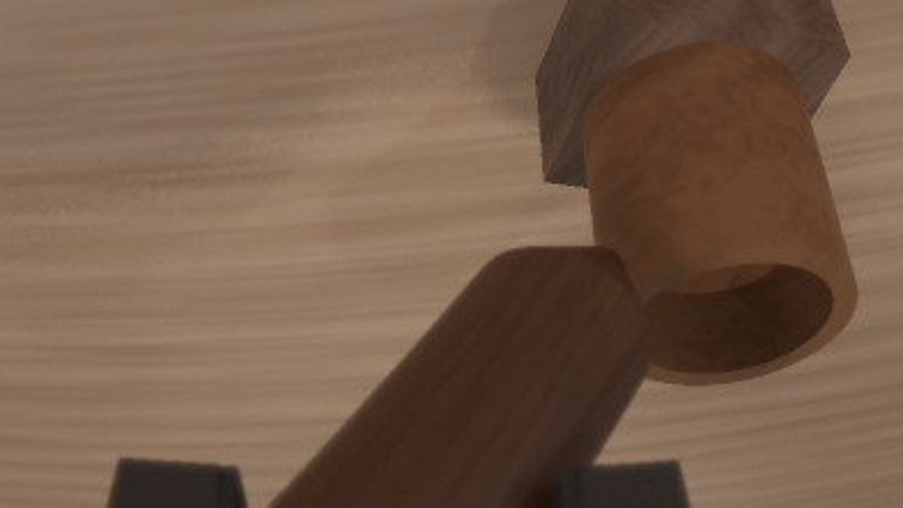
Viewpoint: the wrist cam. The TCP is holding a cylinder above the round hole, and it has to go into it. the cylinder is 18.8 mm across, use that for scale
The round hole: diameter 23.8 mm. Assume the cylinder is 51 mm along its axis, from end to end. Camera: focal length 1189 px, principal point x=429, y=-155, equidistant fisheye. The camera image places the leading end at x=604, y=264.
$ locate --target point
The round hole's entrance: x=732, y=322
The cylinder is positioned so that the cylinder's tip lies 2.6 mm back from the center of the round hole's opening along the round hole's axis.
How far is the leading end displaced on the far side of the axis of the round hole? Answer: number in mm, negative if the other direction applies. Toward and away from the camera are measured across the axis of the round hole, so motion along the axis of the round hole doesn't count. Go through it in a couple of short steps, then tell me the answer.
Leading end at x=604, y=264, round hole at x=732, y=322
Gap along the axis ≈ 2.6 mm
Pushed straight in, it lands at x=602, y=244
Its miss has a component of 98.9 px towards the camera
Scale that way ≈ 4.95 px/mm
Offset = 98.9 / 4.95 = 20.0 mm
=> -20.0

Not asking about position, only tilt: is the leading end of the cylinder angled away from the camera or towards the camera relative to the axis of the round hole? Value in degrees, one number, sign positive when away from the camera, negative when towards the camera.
23

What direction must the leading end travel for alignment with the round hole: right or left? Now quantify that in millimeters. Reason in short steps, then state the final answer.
Leading end at x=604, y=264, round hole at x=732, y=322
Gap along the axis ≈ 2.6 mm
Pushed straight in, it lands at x=602, y=244
Its miss has a component of 116.9 px left
Scale that way ≈ 9.24 px/mm
Offset = 116.9 / 9.24 = 12.7 mm
=> 12.7 mm right

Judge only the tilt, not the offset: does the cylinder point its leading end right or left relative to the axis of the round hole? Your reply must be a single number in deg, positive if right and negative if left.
24
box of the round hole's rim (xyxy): [630, 263, 832, 374]
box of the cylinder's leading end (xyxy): [584, 246, 625, 282]
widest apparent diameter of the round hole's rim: 207 px
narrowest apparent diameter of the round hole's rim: 104 px
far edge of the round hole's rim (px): x=736, y=370
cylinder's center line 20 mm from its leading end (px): x=518, y=384
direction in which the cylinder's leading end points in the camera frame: [0.49, -0.26, 0.83]
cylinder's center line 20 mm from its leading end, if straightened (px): x=622, y=438
